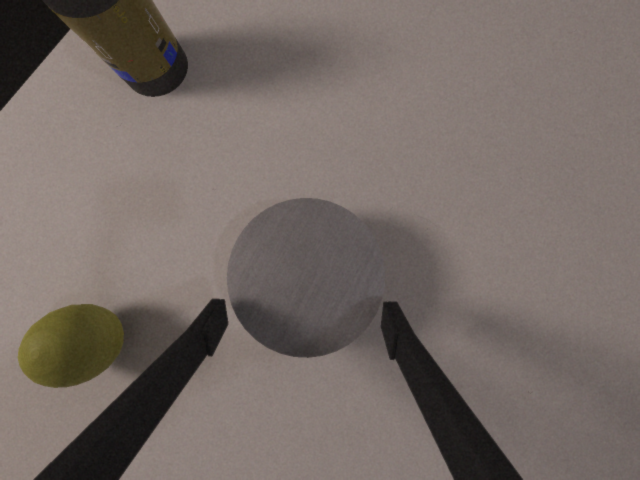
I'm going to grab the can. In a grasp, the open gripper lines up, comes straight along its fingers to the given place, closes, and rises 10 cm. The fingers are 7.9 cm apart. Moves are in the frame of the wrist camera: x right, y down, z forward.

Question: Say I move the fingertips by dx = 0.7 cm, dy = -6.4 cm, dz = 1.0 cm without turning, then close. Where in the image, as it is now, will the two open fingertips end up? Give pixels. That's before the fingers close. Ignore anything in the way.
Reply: [245, 189] and [390, 190]

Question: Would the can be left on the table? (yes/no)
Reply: yes

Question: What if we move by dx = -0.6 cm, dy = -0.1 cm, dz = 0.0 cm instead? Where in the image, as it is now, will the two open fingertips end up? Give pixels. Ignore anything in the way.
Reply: [215, 309] and [369, 312]

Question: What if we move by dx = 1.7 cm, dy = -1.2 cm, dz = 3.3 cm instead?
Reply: [272, 279] and [397, 281]

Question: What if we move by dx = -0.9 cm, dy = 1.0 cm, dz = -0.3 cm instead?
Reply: [207, 333] and [365, 336]

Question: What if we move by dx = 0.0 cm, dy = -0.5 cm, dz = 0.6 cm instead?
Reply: [231, 299] and [379, 302]

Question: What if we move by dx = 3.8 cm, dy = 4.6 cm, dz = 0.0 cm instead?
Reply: [300, 400] and [455, 403]

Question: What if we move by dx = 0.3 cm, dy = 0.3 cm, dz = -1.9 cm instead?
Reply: [219, 328] and [398, 331]
